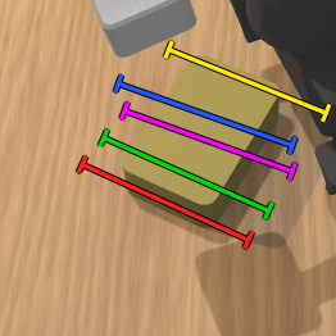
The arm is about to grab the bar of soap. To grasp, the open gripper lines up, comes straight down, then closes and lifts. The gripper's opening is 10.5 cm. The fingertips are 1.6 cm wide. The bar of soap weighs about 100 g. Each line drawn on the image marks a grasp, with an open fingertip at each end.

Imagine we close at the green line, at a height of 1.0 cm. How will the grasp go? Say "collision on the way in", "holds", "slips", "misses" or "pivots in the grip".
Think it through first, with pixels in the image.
Open fingertips: [103, 137] and [268, 210]
Way in: clear.
The fingers overlap it by 1.6 cm from their tips.
Width at the pads: 5.6 cm
Once gripped, the pads press on it head-on.
Weight: about 100 g
Center of mass: [203, 138], 2.3 cm horizontally from the middle of where it's gripped
The pads can hold that.
Answer: holds
